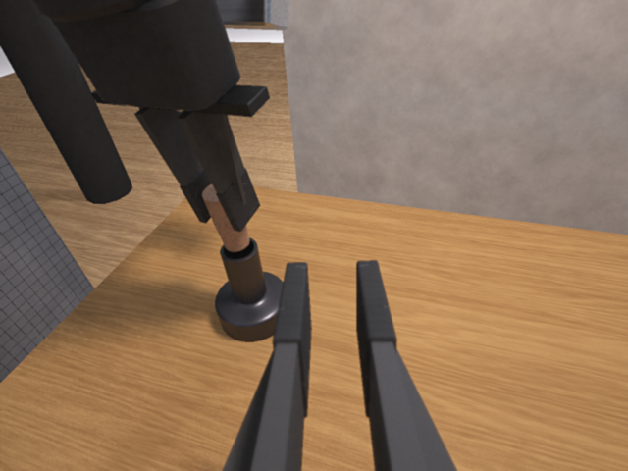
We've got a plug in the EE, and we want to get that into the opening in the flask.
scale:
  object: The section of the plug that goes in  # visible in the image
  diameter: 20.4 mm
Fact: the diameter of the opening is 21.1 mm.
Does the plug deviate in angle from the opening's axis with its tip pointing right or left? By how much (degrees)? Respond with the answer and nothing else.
3° right
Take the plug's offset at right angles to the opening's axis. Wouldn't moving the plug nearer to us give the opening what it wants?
Yes
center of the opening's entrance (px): [238, 248]
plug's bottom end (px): [237, 243]
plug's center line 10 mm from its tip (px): [233, 231]
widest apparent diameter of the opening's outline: 32 px
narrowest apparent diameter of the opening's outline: 20 px
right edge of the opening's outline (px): [254, 244]
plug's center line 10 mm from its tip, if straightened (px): [234, 231]
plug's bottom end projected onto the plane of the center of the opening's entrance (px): [238, 245]
